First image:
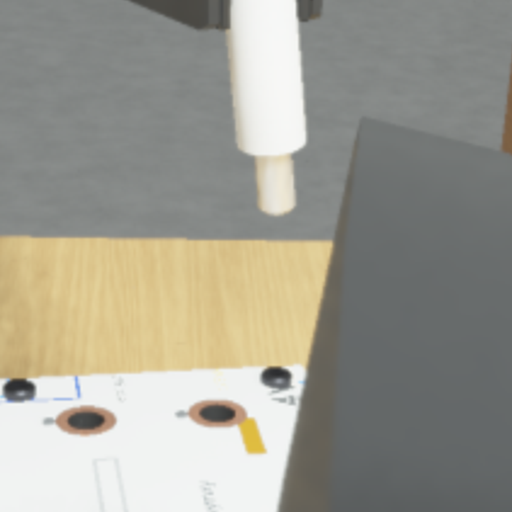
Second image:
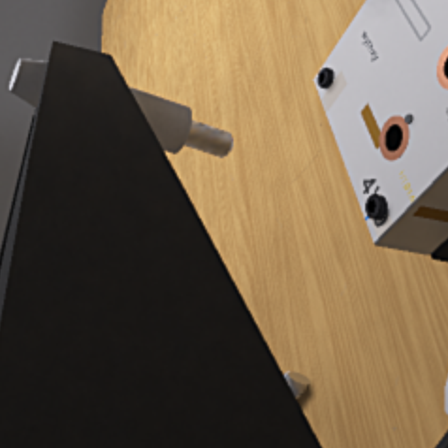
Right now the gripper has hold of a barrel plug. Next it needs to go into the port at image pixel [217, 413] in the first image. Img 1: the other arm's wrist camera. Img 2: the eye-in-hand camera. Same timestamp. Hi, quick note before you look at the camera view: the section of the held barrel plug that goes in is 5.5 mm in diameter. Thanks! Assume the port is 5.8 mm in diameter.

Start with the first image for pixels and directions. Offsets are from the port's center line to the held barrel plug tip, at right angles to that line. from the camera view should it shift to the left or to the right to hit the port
to the left
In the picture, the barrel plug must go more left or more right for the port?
More left
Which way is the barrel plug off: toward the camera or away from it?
Away from the camera, 4.5 mm.
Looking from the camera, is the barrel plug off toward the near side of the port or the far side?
Far side
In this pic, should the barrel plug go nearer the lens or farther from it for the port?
Nearer
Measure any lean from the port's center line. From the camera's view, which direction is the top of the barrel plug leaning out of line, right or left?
Left
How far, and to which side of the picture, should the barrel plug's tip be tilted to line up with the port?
7° to the left
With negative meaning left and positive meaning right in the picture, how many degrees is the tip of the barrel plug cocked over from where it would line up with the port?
7°
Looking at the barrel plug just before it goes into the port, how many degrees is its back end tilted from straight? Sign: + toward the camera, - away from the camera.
+3°
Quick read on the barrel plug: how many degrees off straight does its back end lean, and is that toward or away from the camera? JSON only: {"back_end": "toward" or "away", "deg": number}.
{"back_end": "toward", "deg": 3}
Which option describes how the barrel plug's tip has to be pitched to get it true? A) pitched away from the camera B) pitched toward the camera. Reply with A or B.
B
